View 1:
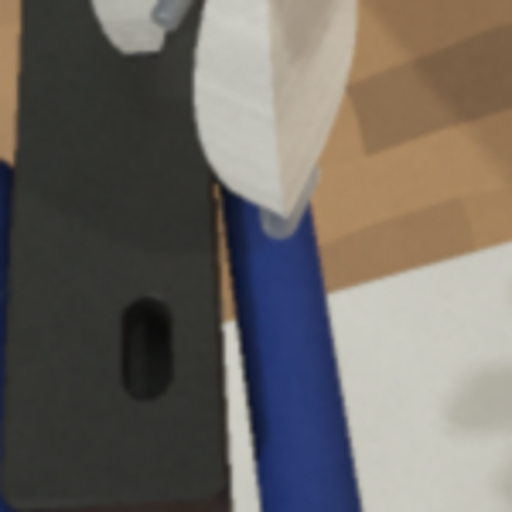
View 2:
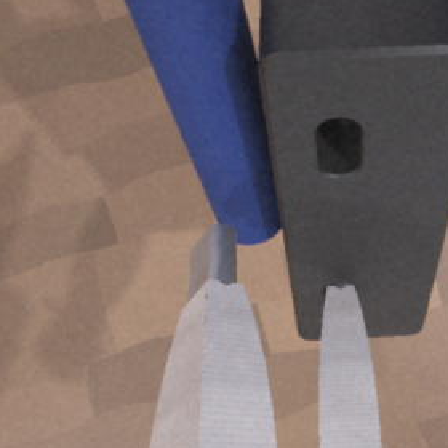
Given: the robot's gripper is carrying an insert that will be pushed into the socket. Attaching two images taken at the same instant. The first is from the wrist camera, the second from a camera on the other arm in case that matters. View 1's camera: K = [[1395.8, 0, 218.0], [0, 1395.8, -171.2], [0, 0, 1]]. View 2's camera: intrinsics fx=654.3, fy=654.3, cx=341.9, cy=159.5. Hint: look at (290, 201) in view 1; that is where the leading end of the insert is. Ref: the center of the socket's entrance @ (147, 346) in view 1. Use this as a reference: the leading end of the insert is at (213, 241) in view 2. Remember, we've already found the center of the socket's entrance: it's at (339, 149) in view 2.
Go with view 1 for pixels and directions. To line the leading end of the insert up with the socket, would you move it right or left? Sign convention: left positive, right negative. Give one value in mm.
15.1
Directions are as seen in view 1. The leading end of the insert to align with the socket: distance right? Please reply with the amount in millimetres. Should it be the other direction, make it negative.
-15.1
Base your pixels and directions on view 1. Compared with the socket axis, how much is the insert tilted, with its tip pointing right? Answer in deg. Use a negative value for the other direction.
2
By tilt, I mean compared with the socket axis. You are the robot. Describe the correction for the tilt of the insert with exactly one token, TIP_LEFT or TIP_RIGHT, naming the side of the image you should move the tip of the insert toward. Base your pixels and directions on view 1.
TIP_LEFT
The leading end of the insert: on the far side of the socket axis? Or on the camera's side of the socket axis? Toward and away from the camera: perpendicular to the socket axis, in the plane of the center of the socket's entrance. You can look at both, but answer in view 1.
Far side
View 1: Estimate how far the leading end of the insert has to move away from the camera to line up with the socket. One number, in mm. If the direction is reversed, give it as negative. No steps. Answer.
-11.4
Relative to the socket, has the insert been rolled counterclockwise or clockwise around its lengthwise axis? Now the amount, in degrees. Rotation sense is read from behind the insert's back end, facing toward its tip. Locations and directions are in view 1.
Clockwise, 30°
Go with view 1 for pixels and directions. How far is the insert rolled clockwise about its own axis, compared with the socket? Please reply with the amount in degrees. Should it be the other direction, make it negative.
30
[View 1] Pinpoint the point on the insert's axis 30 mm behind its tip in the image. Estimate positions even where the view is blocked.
(278, 52)
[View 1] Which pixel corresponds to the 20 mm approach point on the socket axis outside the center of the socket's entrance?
(128, 268)
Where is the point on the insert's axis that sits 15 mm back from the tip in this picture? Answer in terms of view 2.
(209, 372)
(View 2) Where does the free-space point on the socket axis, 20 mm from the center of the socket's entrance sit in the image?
(351, 339)
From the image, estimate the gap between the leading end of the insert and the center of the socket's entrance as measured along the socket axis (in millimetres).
3.0 mm
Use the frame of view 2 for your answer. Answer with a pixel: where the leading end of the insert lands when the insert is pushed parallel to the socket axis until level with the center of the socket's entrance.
(214, 219)
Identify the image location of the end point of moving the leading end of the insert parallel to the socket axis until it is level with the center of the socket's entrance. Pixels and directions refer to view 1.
(290, 213)
